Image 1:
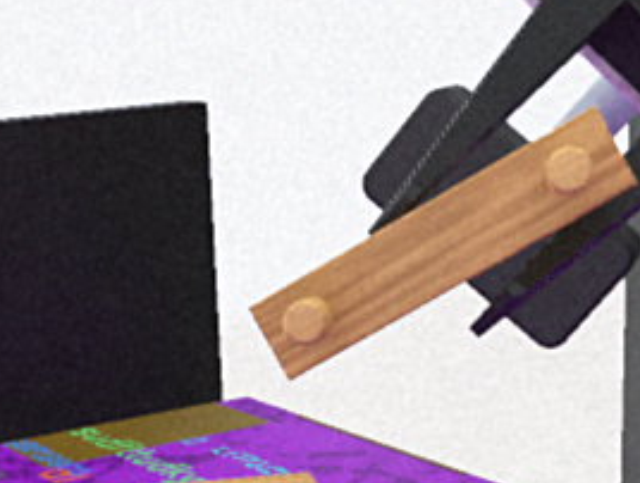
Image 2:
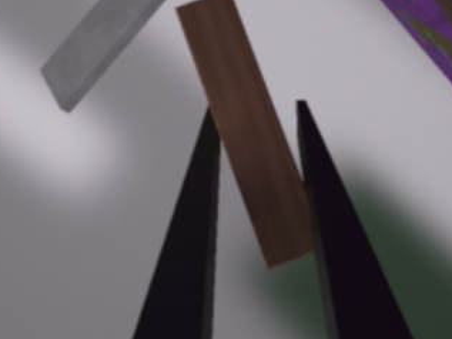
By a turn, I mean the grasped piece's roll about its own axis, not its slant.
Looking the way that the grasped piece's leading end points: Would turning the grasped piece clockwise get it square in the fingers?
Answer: Yes
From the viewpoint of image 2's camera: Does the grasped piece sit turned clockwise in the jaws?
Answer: No
